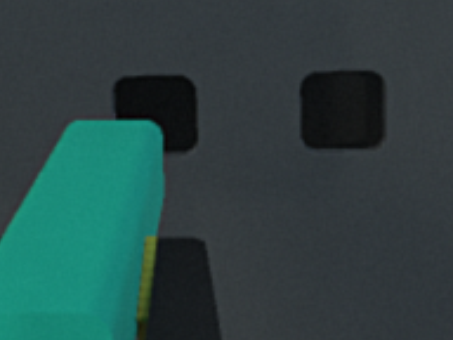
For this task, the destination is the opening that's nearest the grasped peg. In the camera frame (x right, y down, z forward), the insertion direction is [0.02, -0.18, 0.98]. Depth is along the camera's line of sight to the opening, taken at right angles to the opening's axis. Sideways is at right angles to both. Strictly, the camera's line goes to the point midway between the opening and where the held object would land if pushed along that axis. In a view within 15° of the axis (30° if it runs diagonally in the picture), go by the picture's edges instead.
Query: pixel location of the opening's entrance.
(154, 117)

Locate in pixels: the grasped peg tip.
(114, 167)

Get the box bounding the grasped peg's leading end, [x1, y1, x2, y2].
[63, 119, 163, 214]

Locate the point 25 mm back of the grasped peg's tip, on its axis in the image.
(94, 219)

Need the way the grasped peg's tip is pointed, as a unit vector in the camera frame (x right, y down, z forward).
[0.00, -0.18, 0.98]

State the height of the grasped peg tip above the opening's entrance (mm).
48.3

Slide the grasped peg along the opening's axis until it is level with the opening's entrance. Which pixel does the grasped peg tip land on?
(144, 98)

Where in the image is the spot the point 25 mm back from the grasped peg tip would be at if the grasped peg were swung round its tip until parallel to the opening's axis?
(90, 219)

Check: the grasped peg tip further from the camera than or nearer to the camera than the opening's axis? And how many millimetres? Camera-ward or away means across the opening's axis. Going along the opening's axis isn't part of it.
3.2 mm nearer

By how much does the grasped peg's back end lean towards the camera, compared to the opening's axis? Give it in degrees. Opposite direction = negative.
0.6

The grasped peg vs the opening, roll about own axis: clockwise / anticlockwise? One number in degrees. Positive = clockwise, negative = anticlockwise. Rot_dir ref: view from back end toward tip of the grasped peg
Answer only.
1.8
